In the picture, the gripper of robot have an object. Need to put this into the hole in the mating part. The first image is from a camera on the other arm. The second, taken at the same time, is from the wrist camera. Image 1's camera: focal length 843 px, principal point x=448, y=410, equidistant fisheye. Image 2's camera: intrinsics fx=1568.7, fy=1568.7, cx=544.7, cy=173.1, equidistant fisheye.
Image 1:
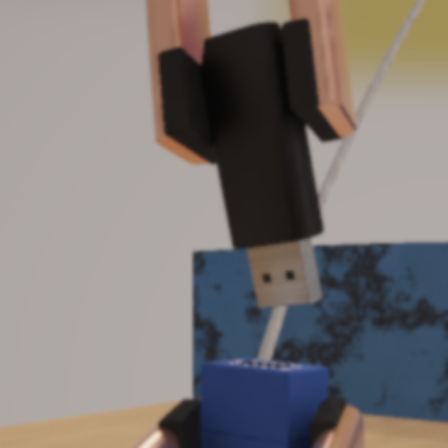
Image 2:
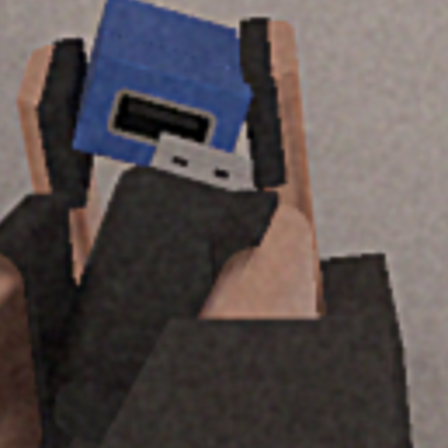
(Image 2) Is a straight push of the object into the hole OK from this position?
No. Tilt the object's rear end 11.2° right and 11.3° toward the camera, pivoting on its leading end. Shift the object 5.1 mm left and 1.5 mm toward the camera. Then guide it straight in.
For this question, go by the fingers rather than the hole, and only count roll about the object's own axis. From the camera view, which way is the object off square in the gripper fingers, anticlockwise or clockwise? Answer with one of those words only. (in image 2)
clockwise
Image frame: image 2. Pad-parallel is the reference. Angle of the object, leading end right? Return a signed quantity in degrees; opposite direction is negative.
0.0
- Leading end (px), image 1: x=290, y=303
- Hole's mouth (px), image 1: x=264, y=364
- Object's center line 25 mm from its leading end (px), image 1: x=265, y=173
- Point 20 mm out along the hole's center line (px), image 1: x=268, y=261
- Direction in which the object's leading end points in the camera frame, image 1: [0.15, 0.93, 0.32]
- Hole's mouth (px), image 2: x=161, y=123
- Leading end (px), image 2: x=203, y=160
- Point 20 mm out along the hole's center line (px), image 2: x=162, y=170
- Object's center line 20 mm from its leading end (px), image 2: x=177, y=245
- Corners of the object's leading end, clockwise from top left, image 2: x=161, y=131, x=253, y=158, x=244, y=188, x=153, y=161
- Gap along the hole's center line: 12.2 mm
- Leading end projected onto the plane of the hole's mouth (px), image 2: x=200, y=131
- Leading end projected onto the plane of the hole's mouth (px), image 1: x=287, y=366
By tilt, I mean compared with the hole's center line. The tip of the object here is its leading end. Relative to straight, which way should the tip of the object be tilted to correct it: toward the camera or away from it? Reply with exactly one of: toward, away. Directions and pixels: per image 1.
toward
